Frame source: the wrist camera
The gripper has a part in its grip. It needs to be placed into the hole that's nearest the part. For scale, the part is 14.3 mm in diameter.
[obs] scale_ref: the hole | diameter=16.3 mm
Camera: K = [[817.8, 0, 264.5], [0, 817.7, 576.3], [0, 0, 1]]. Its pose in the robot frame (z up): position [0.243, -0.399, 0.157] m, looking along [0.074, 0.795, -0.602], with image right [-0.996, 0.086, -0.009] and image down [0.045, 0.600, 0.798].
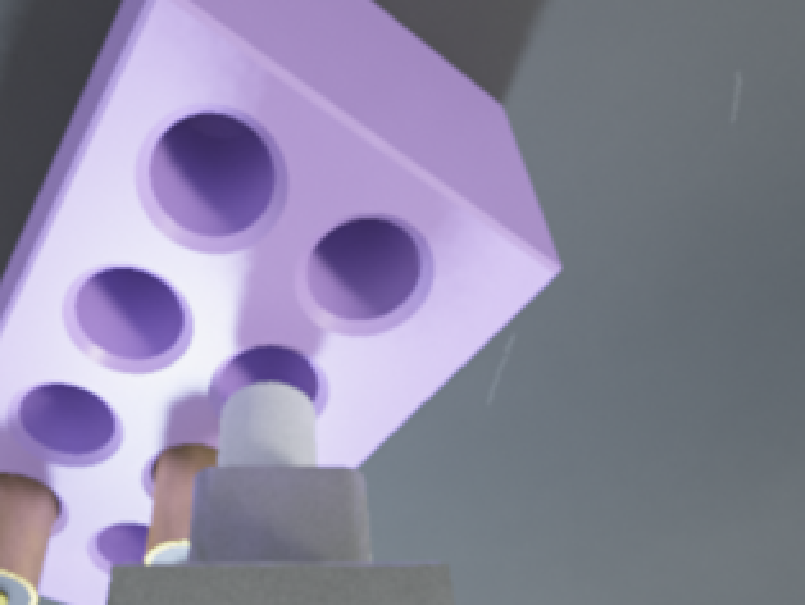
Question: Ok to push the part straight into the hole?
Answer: No. Shift the part 3.3 mm farther from the camera. Then push it straight in.
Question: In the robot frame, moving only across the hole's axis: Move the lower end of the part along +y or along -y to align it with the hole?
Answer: +y
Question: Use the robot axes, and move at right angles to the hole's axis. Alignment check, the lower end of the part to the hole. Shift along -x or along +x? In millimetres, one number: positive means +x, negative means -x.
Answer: 0.3
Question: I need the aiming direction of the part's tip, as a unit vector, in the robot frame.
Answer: [0.00, 0.01, -1.00]
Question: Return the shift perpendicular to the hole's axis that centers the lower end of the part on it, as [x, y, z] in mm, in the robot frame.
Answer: [0.3, 3.2, 0.0]
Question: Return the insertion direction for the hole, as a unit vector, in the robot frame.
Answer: [0.00, 0.00, -1.00]
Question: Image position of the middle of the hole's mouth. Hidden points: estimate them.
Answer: (268, 393)
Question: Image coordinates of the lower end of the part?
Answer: (268, 418)
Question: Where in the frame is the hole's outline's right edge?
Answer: (319, 394)
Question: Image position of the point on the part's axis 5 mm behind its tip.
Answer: (268, 441)
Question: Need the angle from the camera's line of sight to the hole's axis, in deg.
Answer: 40.4°
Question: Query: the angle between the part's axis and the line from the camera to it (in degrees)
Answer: 41.2°
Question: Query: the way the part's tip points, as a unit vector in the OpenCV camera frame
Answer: [0.01, -0.79, 0.61]
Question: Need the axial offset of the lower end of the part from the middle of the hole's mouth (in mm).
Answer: 9.6 mm
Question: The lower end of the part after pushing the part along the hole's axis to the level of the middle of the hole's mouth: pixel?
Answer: (269, 377)
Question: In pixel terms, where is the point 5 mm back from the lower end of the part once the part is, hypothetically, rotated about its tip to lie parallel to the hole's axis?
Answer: (268, 442)
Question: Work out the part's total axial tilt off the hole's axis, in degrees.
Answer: 0.9°
